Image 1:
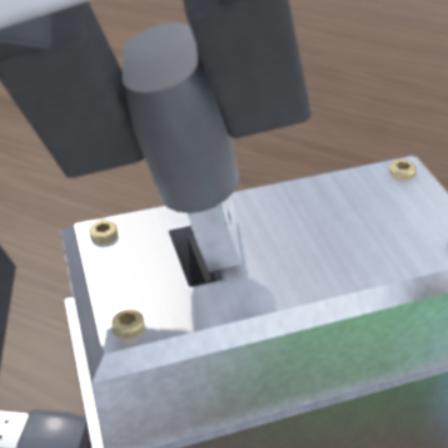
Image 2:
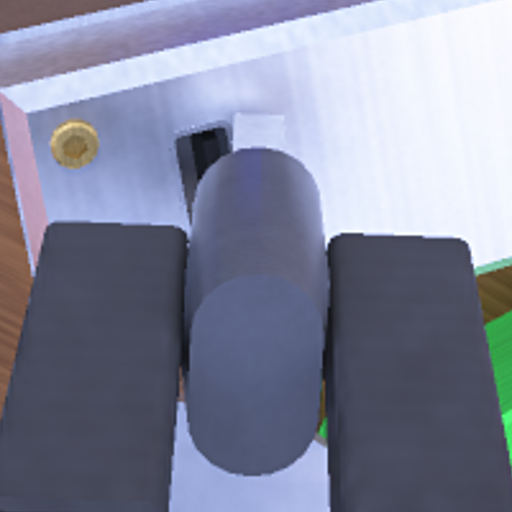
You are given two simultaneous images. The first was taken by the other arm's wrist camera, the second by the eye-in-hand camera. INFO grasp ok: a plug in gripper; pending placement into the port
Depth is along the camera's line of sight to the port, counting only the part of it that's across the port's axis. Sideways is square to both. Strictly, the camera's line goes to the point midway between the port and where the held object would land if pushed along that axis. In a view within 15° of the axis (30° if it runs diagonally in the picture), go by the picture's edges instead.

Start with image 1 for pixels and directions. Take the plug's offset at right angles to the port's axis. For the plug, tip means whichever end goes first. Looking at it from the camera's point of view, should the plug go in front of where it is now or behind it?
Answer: front

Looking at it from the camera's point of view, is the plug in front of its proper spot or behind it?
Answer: behind

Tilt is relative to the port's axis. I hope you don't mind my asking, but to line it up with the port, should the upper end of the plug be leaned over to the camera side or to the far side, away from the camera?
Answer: Far side

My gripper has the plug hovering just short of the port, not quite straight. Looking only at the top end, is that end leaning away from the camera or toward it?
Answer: Toward the camera.

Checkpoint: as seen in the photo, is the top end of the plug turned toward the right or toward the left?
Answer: left

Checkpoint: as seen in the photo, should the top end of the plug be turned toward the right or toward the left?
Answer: right

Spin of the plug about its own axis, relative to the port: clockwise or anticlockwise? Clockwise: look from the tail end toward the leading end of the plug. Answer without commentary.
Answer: clockwise
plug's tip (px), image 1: (221, 237)
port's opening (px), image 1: (194, 254)
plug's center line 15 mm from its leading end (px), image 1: (192, 153)
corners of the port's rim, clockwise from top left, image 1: (167, 230), (200, 223), (224, 280), (188, 288)
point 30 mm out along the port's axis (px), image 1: (181, 53)
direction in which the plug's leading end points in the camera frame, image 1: [0.21, 0.77, 0.60]
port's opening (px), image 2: (211, 196)
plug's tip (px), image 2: (255, 176)
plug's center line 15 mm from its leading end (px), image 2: (255, 262)
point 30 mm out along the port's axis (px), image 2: (293, 374)
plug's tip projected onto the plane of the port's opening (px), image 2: (253, 173)
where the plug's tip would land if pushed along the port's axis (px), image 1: (221, 242)

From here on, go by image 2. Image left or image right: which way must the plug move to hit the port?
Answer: Image left
